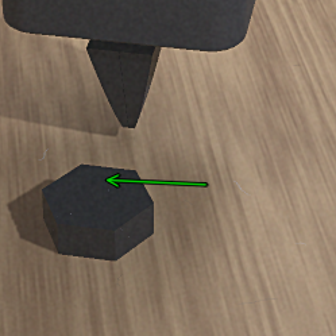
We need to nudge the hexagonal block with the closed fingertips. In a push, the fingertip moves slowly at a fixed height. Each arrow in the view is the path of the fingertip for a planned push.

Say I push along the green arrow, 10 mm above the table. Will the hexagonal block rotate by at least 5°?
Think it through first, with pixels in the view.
The push goes from [206, 184] to [107, 180].
In the view, it goes mostly left.
The center of mass is at [97, 211]. Projected to the push's height, it's at [97, 205].
The push's line passes above the center of mass.
Pushing left, above the center of mass, turns it counterclockwise.
Answer: Yes.
